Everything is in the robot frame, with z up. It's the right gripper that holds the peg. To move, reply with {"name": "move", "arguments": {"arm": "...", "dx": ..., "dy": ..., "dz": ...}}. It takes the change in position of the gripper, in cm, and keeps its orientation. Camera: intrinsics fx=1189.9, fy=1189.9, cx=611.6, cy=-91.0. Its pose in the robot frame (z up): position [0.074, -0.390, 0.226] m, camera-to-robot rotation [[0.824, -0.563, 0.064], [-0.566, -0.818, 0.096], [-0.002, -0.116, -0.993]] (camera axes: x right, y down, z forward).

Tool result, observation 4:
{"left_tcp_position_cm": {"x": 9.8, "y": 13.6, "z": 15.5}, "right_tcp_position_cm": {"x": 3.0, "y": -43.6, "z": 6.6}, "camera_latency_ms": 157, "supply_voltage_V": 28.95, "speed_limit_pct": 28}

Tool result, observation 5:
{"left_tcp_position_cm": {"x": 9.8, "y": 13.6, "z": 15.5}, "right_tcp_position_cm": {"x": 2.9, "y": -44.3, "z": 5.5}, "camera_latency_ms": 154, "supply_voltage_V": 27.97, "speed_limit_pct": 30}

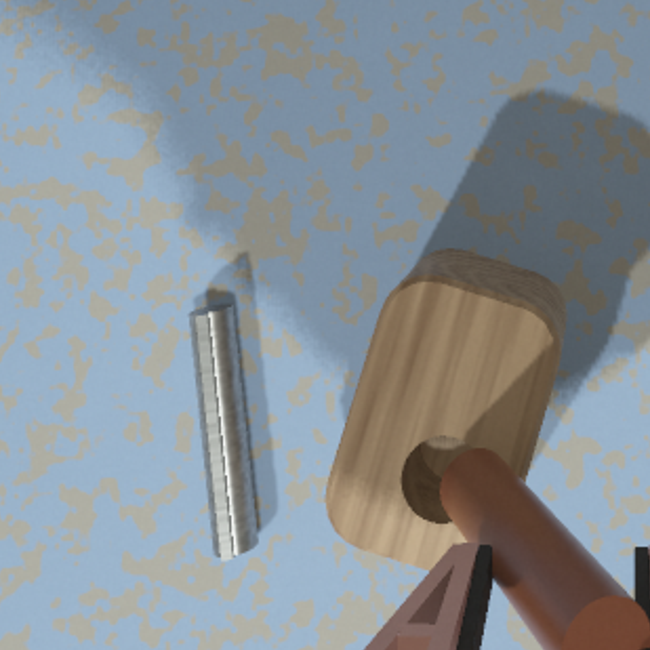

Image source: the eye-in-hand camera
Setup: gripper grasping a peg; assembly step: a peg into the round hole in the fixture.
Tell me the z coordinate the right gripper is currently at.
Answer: 5.5
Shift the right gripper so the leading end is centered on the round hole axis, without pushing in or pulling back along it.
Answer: {"name": "move", "arguments": {"arm": "right", "dx": -0.4, "dy": 0.3, "dz": 0.0}}
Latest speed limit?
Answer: 30%
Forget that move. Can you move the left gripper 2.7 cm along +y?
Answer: {"name": "move", "arguments": {"arm": "left", "dx": 0.0, "dy": 2.7, "dz": 0.0}}
